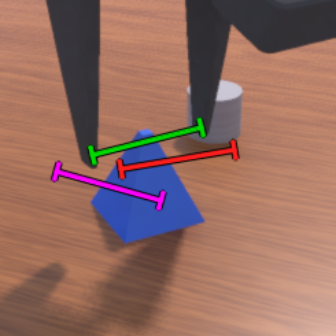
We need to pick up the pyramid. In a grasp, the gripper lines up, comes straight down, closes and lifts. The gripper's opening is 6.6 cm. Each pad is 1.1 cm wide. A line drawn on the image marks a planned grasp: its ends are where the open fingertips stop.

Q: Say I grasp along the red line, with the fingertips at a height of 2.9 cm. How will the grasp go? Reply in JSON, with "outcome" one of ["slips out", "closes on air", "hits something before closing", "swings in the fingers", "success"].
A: {"outcome": "success"}
